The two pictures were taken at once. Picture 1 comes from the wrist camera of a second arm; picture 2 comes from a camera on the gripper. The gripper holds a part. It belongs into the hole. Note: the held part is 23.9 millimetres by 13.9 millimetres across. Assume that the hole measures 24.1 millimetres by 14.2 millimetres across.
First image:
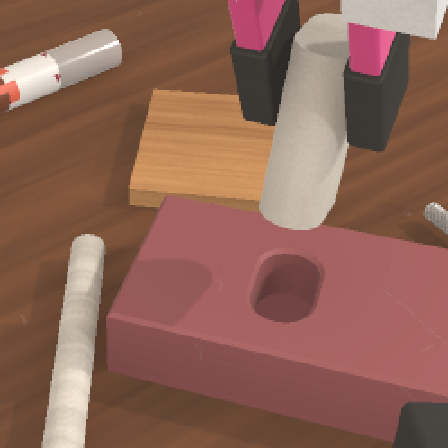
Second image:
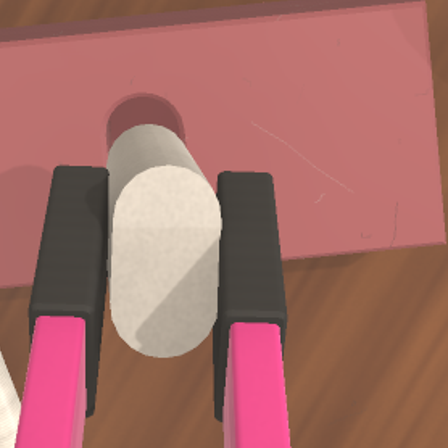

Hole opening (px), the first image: [285, 283]
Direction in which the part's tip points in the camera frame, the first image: [-0.09, 0.89, 0.46]
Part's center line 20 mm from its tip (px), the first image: [315, 123]
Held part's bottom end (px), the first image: [298, 202]
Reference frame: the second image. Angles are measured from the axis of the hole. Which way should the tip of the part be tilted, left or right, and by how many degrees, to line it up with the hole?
Right, 4 degrees
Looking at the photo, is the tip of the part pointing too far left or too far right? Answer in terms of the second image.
It's pointing too far left.
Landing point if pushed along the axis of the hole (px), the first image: [290, 282]
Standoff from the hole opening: 23.4 mm
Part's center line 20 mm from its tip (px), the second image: [155, 223]
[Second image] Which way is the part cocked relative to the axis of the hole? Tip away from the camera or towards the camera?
Away
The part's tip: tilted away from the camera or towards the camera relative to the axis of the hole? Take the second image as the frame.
Away
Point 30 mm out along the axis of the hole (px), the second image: [140, 216]
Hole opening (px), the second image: [145, 159]
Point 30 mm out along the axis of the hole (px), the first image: [294, 179]
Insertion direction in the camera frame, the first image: [0.04, 0.85, 0.53]
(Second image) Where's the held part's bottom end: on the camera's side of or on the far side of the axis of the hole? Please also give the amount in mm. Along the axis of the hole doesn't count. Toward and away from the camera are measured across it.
1.1 mm to the camera's side
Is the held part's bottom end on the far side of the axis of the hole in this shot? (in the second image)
No
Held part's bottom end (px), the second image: [146, 196]
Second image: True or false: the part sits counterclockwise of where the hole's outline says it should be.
False.
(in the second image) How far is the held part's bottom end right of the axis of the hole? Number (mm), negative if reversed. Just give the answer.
0.8
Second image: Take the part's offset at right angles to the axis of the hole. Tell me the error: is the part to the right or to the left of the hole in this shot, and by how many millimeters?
To the right, 0.8 millimeters
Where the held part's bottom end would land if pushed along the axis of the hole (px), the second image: [149, 154]
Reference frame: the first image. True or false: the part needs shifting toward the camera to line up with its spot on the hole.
True
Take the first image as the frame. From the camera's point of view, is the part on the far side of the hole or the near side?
The far side
